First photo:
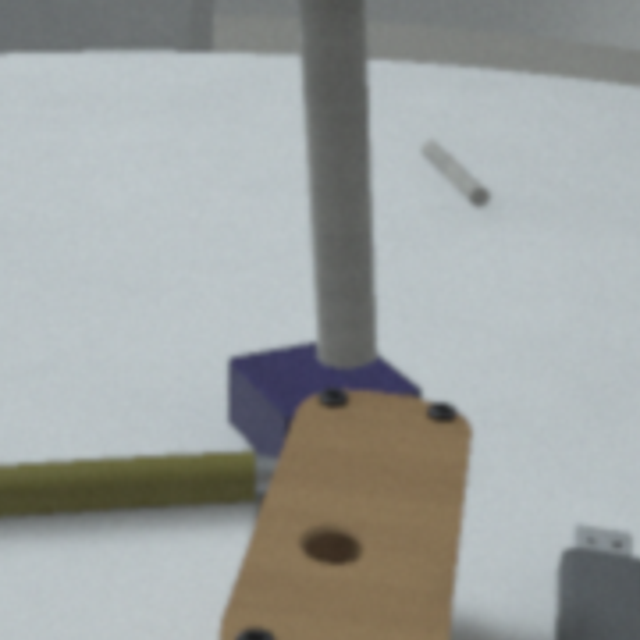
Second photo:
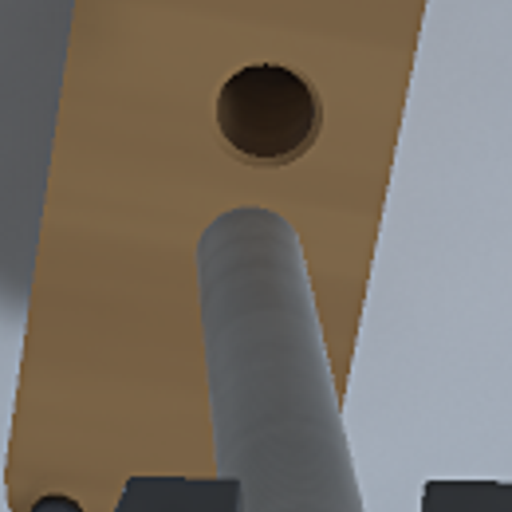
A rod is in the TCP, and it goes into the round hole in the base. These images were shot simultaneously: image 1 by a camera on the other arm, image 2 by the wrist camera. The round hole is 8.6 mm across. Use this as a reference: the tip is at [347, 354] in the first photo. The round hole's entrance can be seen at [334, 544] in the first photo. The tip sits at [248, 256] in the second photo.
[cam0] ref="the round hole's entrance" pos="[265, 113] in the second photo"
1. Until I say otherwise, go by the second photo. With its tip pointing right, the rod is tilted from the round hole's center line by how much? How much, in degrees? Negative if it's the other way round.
-6

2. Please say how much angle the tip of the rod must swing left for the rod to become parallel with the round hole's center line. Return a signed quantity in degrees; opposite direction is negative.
-6

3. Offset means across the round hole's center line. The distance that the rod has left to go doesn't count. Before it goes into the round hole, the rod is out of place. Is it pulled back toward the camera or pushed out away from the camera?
Pushed out

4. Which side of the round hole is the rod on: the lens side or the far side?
the far side
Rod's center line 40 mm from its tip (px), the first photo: [333, 52]
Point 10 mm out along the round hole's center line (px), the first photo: [338, 484]
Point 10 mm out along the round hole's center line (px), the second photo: [260, 152]
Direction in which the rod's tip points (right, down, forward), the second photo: [-0.12, -0.30, 0.95]
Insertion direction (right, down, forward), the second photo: [0.00, -0.30, 0.95]
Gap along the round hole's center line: 29.1 mm
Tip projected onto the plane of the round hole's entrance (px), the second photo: [265, 127]
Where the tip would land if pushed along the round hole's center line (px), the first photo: [333, 539]

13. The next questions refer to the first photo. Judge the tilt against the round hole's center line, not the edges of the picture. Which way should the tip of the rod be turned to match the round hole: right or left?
Left

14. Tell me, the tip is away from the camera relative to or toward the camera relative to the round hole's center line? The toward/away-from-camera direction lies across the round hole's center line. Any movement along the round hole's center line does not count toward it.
Away

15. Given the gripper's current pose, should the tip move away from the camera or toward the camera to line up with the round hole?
Toward
